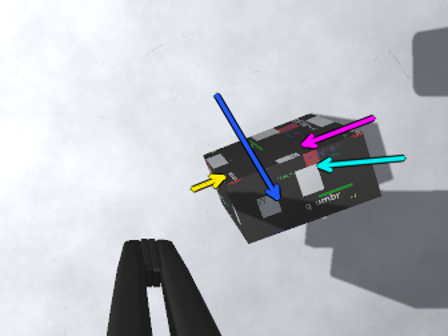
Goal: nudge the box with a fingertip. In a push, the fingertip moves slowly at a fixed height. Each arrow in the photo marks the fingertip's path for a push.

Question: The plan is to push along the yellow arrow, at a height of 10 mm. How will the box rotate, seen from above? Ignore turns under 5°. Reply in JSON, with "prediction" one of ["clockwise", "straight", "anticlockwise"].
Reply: {"prediction": "straight"}
